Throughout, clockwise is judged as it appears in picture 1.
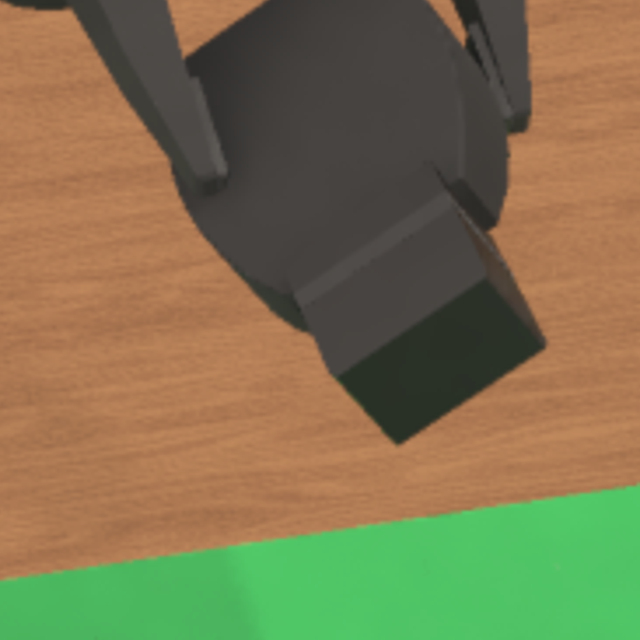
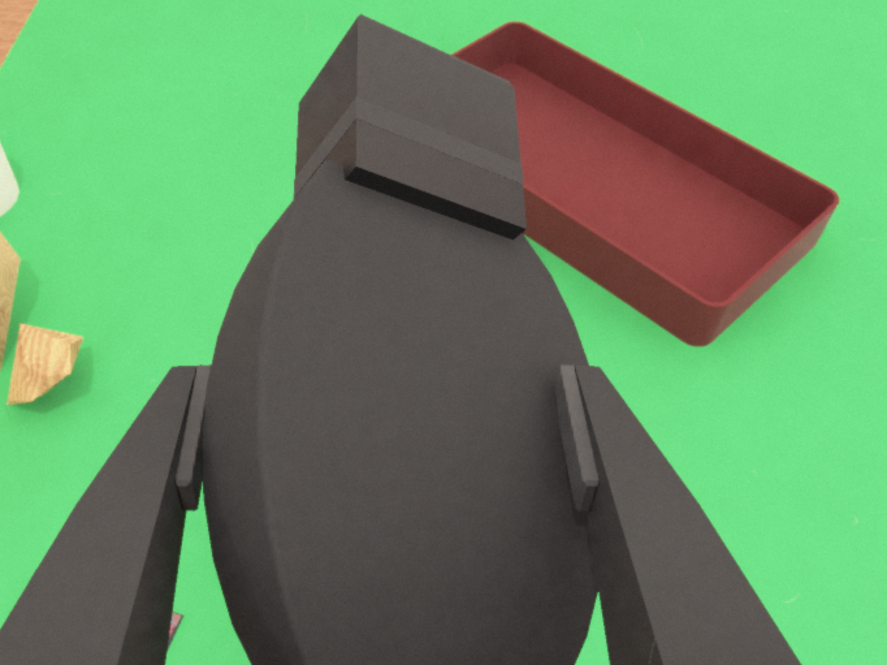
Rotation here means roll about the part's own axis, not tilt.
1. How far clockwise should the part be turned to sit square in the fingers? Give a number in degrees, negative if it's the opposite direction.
30

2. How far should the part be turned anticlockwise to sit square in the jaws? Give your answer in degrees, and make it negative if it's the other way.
-30
